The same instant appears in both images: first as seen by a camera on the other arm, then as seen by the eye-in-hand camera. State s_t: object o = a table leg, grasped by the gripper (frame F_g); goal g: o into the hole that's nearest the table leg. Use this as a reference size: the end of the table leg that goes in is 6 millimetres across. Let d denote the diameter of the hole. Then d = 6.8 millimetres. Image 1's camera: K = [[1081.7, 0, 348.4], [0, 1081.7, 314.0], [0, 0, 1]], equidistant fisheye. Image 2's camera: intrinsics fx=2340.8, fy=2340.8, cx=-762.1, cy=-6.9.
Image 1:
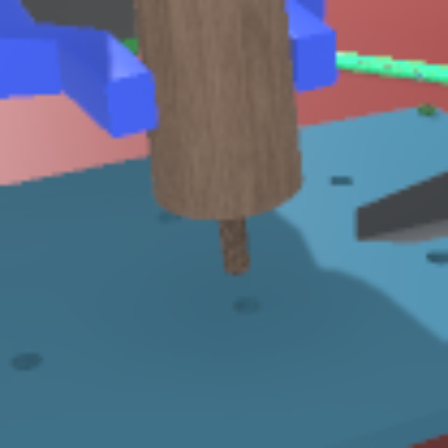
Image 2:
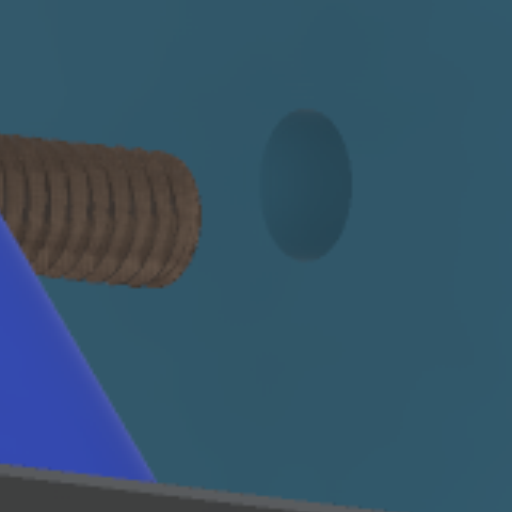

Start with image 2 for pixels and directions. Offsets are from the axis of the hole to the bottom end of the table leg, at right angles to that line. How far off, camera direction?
2.5 mm too close to the camera.
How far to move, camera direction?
2.5 mm away from the camera.
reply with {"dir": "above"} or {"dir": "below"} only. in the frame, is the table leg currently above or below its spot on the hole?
{"dir": "below"}
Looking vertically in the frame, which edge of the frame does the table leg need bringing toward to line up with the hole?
The top edge
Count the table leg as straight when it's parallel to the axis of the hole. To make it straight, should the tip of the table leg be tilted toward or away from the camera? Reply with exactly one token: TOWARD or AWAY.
TOWARD
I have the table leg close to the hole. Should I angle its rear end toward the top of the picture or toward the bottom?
Bottom
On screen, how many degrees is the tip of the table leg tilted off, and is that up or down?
4°, down
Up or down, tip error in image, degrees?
Down 4°
